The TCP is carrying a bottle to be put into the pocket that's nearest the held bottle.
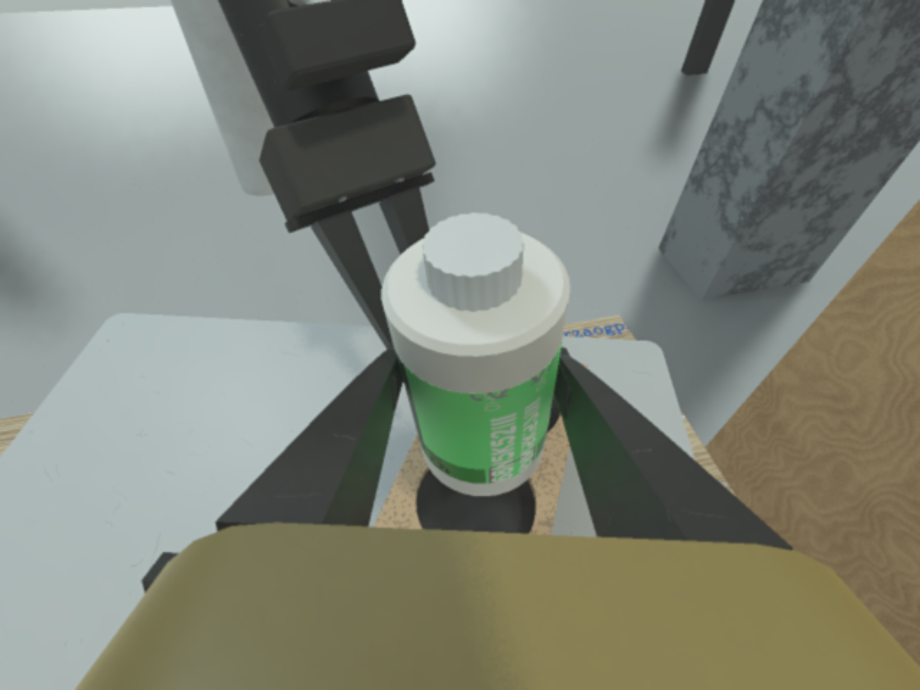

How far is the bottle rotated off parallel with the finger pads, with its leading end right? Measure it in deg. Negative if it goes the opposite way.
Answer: 6
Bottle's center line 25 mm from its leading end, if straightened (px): x=486, y=405
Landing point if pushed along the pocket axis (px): x=476, y=491
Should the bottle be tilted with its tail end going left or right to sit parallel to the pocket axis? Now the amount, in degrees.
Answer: 4 degrees right
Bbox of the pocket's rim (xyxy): [415, 444, 536, 562]
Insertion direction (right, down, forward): [-0.02, 0.65, 0.76]
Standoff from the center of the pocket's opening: 56 mm
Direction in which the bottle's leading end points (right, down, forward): [0.06, 0.64, 0.76]
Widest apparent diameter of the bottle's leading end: 113 px
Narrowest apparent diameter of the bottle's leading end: 101 px
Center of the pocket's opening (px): x=476, y=498
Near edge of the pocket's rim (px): x=469, y=562
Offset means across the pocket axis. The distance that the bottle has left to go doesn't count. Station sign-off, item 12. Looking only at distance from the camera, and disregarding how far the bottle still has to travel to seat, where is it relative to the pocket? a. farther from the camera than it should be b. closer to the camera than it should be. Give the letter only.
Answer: a
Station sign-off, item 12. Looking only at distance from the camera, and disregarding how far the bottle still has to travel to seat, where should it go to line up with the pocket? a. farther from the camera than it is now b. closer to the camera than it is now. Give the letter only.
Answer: b
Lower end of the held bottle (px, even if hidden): x=482, y=438
